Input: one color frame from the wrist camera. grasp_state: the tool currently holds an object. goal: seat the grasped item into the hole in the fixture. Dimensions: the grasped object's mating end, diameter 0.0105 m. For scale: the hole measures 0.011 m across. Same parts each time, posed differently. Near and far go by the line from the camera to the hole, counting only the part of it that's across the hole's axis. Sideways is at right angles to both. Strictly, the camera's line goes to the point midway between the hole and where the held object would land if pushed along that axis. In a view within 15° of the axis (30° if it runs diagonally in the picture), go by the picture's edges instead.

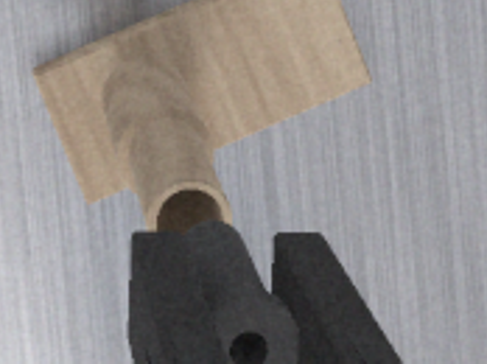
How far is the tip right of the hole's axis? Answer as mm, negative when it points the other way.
1
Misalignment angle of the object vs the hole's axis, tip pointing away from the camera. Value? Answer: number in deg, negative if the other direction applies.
0
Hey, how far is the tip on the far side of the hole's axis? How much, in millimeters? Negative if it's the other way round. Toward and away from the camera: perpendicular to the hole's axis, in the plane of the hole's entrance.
-1
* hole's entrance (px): [190, 221]
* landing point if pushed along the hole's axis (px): [197, 215]
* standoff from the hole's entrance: 10 mm

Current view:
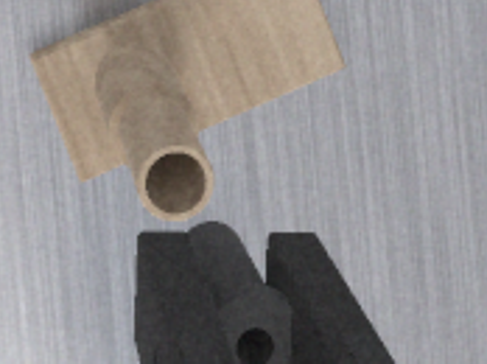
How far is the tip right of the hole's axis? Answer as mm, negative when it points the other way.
1
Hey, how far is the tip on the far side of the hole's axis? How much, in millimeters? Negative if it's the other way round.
-1
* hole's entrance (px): [175, 183]
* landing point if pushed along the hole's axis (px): [176, 174]
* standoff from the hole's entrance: 23 mm

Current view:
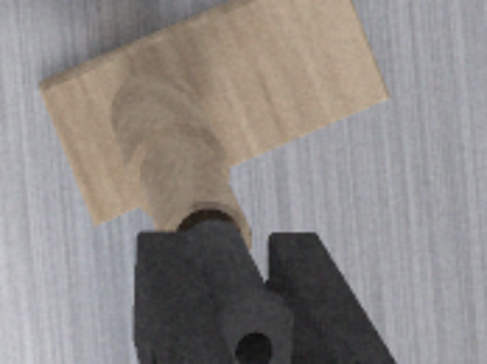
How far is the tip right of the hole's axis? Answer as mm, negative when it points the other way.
0
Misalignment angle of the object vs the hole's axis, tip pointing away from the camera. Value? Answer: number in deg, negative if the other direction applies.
-2
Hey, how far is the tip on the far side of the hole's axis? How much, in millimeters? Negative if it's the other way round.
0
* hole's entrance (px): [208, 243]
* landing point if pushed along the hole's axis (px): [208, 242]
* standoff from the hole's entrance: 3 mm

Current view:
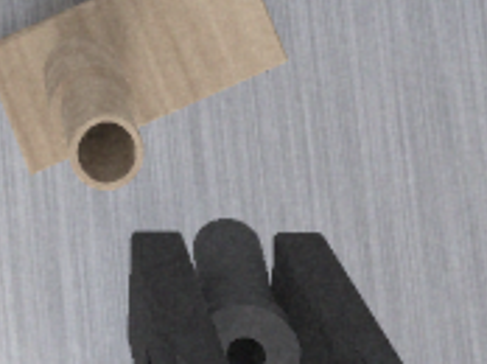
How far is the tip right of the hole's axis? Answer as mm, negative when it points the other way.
12
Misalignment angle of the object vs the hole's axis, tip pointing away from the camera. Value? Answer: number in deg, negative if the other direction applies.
-6
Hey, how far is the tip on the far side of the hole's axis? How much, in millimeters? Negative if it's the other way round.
7
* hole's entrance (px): [106, 152]
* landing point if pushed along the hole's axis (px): [182, 160]
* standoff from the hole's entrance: 31 mm

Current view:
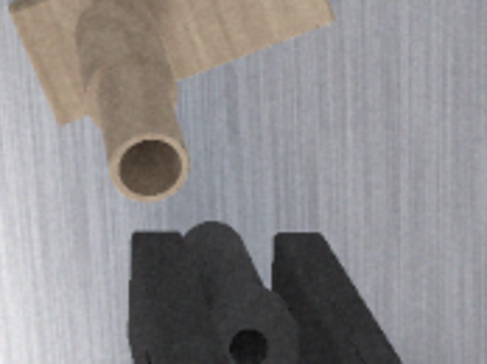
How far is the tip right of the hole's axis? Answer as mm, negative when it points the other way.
6
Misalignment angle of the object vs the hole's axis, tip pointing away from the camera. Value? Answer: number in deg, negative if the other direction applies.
10
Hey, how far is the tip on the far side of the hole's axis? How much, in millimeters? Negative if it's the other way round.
2
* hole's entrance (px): [150, 167]
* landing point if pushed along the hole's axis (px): [184, 168]
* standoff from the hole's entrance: 19 mm

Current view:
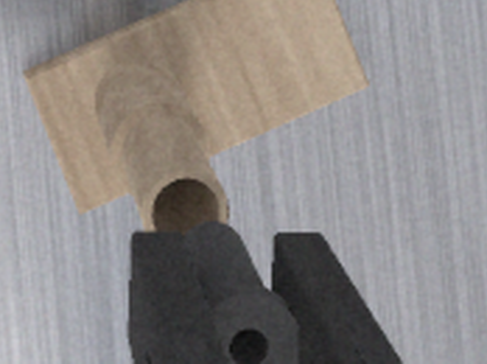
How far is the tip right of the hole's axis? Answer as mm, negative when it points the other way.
1
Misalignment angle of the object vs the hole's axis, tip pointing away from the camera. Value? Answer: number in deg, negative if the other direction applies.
-1
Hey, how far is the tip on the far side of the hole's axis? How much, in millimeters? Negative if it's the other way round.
4
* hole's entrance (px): [186, 213]
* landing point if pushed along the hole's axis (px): [202, 233]
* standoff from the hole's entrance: 6 mm

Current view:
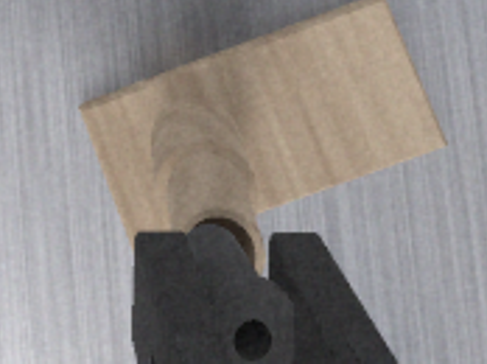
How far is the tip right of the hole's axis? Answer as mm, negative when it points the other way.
-2
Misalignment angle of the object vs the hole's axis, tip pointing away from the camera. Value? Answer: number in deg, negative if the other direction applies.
-3
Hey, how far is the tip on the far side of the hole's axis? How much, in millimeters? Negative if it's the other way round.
-1
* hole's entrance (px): [219, 253]
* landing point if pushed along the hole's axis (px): [206, 250]
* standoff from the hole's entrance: 3 mm

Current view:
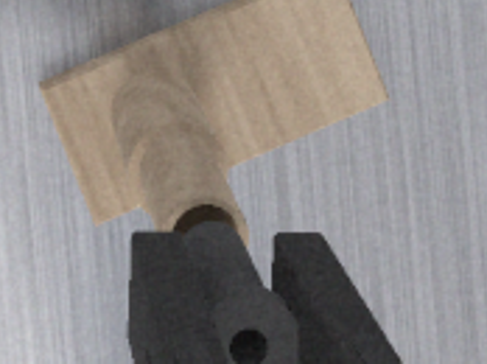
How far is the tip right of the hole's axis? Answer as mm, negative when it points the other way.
0
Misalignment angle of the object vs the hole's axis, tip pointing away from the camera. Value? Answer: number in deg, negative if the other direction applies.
0
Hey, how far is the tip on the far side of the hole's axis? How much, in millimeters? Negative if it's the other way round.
0
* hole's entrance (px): [205, 239]
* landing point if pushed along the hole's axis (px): [205, 239]
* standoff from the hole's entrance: 4 mm
